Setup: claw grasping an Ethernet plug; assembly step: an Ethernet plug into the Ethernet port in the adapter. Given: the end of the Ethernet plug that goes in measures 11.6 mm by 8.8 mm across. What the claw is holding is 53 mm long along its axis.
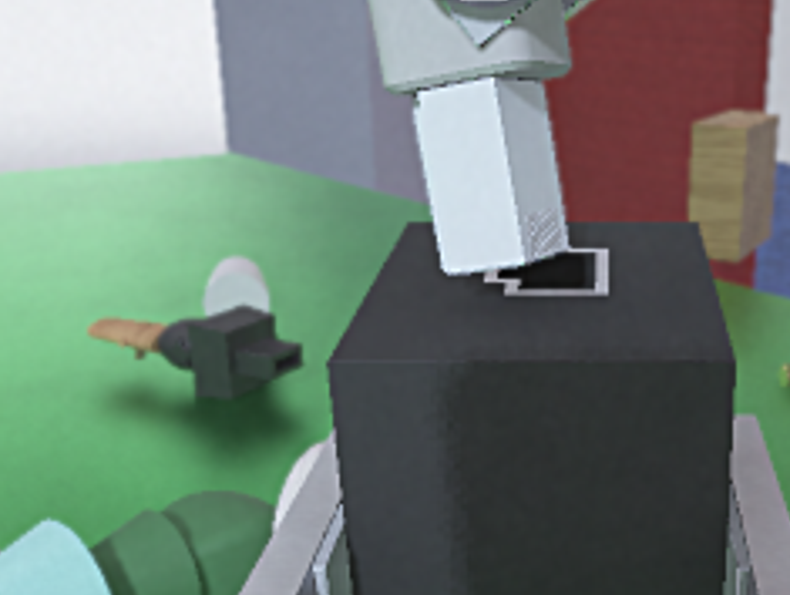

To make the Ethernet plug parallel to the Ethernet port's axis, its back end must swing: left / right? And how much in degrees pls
right, 8°
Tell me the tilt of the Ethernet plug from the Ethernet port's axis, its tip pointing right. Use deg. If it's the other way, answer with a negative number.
8
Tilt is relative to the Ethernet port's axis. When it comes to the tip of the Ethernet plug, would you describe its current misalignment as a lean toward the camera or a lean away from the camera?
Toward
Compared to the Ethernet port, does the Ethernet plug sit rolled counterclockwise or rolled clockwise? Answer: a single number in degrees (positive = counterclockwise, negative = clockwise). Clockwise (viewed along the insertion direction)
-16
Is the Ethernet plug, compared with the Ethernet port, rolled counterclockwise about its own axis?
no
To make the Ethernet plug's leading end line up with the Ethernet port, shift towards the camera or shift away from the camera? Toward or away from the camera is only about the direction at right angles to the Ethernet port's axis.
away
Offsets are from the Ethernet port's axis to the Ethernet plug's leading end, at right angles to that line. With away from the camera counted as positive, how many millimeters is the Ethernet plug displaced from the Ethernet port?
-9.9 mm
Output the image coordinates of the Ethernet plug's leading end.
(513, 262)
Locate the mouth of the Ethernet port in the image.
(558, 270)
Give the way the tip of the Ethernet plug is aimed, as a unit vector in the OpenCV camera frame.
[0.15, 0.96, 0.22]
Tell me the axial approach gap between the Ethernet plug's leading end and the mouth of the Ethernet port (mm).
3.8 mm
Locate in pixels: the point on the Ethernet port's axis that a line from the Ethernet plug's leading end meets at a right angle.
(558, 231)
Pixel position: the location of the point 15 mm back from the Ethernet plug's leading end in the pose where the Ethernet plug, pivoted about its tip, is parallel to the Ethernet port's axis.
(506, 83)
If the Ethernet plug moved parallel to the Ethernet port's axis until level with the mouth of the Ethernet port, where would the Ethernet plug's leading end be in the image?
(514, 305)
